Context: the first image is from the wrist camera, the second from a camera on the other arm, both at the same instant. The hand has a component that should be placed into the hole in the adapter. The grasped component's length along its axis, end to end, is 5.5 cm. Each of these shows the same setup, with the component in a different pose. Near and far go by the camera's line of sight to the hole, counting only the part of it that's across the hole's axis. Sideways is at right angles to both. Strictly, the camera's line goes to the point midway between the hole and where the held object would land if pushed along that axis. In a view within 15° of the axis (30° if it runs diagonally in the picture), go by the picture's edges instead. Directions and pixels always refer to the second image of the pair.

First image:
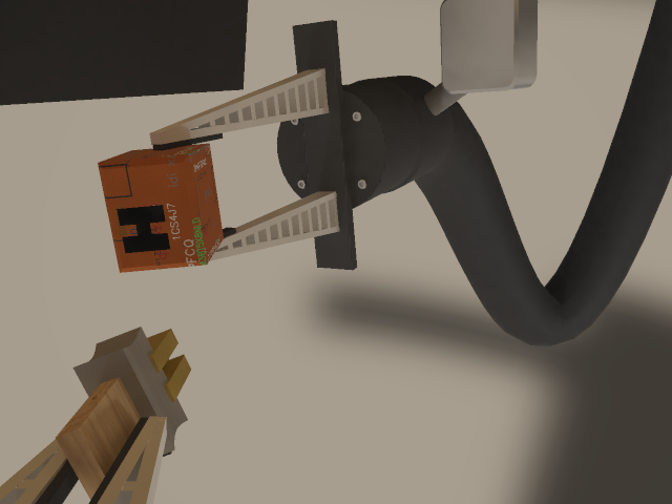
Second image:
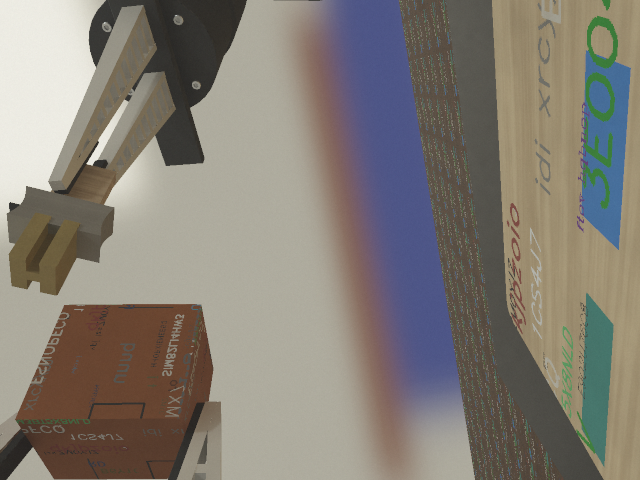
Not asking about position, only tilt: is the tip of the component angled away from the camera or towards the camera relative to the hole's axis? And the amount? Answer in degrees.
1° away
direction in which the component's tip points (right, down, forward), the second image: [-0.03, 0.67, -0.74]

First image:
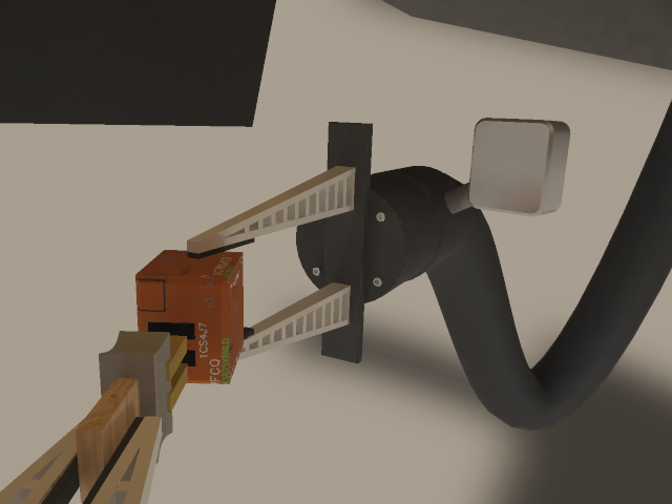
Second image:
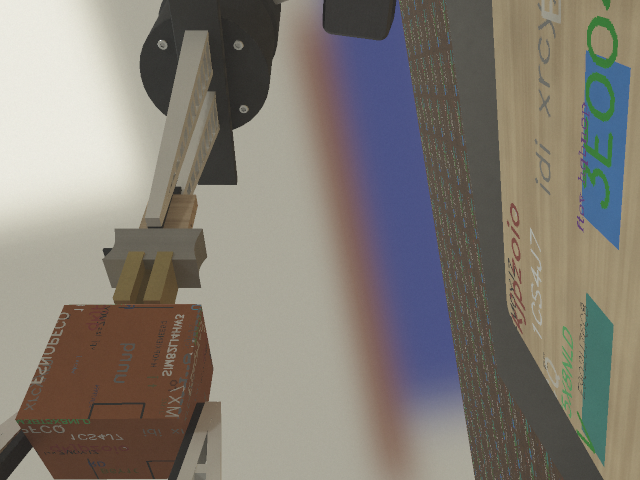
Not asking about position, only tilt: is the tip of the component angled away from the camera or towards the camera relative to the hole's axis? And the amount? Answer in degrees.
0°
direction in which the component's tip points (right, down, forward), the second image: [0.01, 0.67, -0.75]
